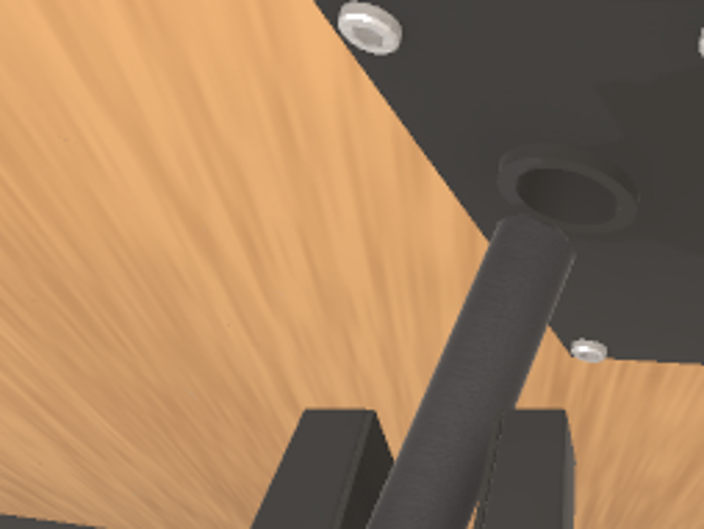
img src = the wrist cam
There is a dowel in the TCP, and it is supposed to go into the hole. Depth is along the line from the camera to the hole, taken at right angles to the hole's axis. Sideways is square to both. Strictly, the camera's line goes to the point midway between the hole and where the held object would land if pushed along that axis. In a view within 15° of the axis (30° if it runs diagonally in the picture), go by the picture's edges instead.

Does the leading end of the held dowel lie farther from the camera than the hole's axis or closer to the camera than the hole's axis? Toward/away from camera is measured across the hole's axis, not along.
farther

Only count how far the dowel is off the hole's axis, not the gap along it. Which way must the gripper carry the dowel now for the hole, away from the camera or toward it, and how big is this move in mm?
Toward the camera, 3.1 mm.

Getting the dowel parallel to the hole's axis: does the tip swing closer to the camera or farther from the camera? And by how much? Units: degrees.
closer, 3.0°

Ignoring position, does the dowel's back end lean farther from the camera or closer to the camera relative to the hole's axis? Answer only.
closer

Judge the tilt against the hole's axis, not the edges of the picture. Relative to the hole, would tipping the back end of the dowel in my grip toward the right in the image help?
Yes

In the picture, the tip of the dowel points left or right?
right

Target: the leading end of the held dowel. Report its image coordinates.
[540, 232]

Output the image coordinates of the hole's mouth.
[567, 197]

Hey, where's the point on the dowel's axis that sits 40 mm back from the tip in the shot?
[441, 470]

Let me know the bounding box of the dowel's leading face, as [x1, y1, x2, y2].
[514, 214, 566, 249]

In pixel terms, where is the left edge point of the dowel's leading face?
[514, 221]

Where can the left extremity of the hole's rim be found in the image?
[515, 184]

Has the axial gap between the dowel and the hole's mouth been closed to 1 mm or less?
no

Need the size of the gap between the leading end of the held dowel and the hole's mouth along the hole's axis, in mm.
5.0 mm

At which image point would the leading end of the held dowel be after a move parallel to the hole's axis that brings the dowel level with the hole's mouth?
[545, 202]

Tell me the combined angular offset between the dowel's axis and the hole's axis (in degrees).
10.6°
